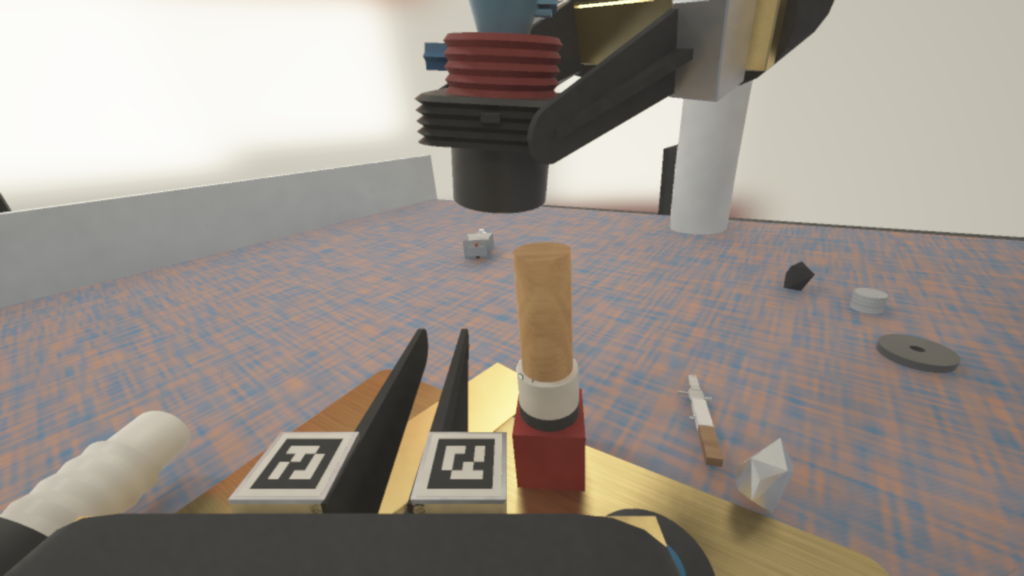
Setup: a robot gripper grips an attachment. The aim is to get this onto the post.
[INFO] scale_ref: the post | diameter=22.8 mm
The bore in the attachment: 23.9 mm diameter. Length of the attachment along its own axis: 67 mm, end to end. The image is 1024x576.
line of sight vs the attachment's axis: 72°
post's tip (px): (541, 250)
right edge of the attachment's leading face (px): (545, 199)
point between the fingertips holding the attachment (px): (473, 132)
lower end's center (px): (499, 197)
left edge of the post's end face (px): (512, 252)
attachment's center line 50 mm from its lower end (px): (503, 37)
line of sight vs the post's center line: 72°
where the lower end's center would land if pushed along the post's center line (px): (504, 251)

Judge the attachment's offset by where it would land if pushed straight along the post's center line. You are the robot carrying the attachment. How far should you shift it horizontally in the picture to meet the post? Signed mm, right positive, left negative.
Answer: +14.7 mm
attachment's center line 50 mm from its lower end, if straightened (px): (485, 41)

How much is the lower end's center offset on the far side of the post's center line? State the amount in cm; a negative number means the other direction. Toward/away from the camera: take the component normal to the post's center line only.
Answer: 0.22

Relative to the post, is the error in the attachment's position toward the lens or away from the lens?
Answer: Away from the lens
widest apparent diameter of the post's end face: 58 px
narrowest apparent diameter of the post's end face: 18 px
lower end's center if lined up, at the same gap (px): (539, 195)

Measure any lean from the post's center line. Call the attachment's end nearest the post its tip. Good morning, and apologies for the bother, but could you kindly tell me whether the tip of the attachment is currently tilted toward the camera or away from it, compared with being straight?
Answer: Away

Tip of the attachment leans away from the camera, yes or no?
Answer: Yes
